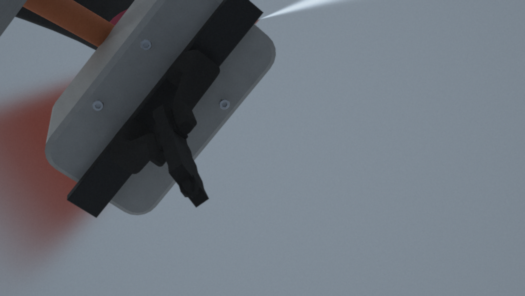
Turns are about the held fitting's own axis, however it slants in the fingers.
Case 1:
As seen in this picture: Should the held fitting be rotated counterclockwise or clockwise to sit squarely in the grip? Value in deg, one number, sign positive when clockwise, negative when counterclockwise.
-17
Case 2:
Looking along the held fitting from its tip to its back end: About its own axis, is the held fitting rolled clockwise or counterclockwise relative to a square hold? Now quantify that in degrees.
clockwise, 17°
